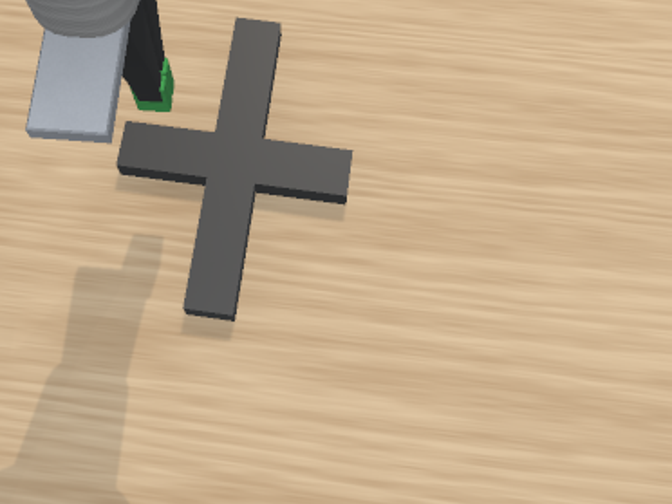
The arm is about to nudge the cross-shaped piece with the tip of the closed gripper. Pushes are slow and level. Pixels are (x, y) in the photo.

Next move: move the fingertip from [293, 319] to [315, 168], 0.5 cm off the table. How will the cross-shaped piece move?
It slides, and turns counterclockwise by about 15° (seen from above).
